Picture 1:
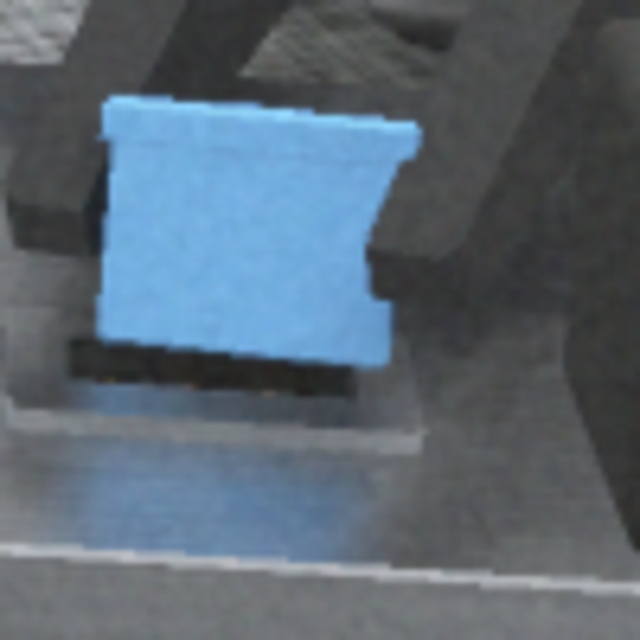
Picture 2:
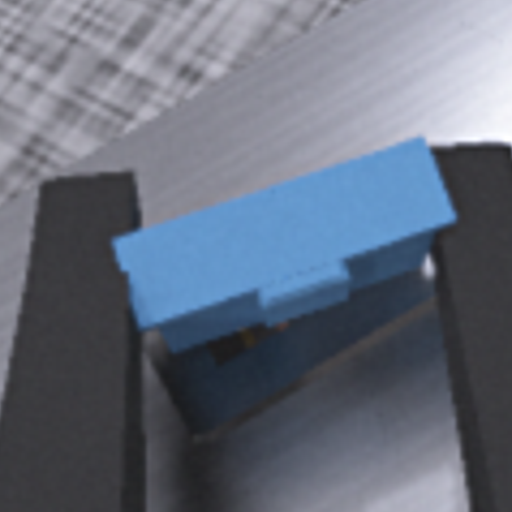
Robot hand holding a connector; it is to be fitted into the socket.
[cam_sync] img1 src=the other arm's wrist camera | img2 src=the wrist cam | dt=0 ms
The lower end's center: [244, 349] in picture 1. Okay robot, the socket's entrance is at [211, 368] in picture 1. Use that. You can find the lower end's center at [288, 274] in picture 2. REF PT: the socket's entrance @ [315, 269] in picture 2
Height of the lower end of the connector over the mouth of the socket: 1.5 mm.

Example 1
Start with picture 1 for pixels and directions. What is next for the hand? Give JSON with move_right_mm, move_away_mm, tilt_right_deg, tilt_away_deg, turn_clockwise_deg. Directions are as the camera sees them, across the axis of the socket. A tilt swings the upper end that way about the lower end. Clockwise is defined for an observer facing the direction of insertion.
{"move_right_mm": -1.9, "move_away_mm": -0.3, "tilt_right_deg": 2, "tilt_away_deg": -20, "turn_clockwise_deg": -12}

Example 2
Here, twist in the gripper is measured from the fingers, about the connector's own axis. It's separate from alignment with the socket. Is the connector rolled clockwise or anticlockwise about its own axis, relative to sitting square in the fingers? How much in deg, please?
14° anticlockwise
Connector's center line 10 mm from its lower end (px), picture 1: [257, 191]
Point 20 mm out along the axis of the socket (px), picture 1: [246, 84]
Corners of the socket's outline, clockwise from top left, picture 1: [65, 338], [352, 356], [359, 399], [67, 380]
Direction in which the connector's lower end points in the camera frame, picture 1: [-0.07, 0.99, 0.15]
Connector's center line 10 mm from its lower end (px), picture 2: [286, 245]
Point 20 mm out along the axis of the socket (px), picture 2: [255, 110]
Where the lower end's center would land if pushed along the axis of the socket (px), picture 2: [292, 284]
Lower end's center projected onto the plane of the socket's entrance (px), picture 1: [242, 369]

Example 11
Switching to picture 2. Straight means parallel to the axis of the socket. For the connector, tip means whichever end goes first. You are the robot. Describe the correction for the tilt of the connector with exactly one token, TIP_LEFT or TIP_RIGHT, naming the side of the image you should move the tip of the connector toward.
TIP_RIGHT

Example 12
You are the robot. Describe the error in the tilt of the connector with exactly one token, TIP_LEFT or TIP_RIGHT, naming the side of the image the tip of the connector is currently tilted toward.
TIP_LEFT
